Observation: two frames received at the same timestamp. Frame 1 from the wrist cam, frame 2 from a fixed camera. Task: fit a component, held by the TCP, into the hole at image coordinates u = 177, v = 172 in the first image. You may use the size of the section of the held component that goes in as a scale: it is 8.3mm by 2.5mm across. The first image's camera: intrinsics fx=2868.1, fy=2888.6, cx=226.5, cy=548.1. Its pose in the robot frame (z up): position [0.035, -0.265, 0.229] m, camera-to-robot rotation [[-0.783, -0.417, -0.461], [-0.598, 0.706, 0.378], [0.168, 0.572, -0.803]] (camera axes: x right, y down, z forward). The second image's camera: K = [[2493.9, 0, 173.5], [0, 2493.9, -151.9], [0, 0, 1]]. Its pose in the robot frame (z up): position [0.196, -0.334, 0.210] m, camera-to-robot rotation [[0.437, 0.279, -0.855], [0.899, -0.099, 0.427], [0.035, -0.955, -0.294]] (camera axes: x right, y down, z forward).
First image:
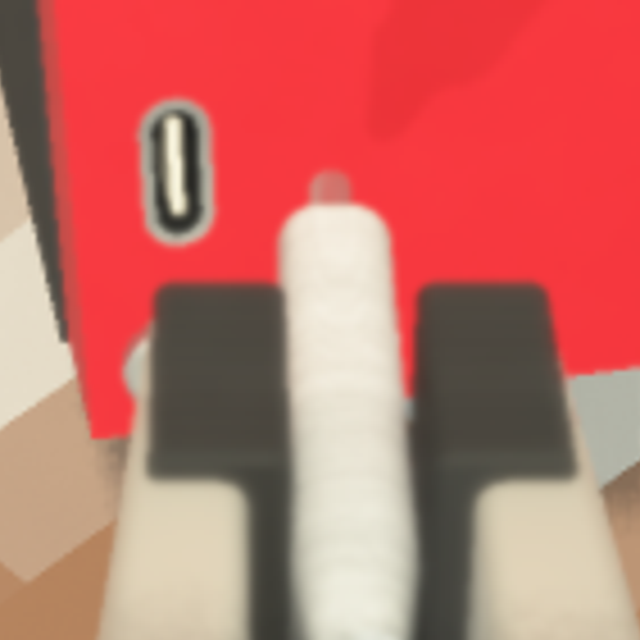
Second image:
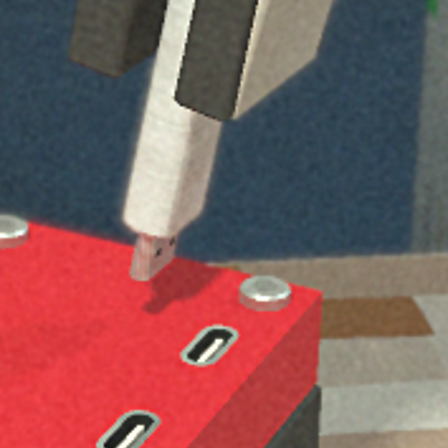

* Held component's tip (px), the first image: (329, 228)
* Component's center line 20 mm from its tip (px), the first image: (339, 408)
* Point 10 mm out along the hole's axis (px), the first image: (202, 250)
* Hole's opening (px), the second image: (209, 345)
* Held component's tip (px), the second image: (150, 267)
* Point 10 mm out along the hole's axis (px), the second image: (213, 268)
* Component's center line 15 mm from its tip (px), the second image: (175, 156)
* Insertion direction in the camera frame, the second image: [-0.03, 0.96, 0.29]
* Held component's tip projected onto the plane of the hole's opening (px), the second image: (148, 326)
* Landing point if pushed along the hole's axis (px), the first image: (305, 169)
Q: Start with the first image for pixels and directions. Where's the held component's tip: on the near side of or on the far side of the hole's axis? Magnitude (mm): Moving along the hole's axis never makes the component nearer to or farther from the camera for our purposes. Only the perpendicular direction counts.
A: 3 mm to the far side
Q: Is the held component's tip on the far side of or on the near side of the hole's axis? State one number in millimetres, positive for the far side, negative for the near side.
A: 3
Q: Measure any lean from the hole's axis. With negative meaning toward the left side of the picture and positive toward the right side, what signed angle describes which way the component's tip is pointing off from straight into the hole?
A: +9°
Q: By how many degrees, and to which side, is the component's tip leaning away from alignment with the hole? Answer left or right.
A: 9 degrees, right
